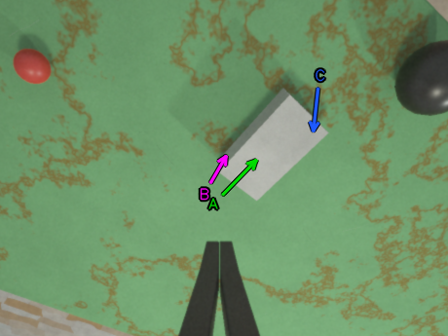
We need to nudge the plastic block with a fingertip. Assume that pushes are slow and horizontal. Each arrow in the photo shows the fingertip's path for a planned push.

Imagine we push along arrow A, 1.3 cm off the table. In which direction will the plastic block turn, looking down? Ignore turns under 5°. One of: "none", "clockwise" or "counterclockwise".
none
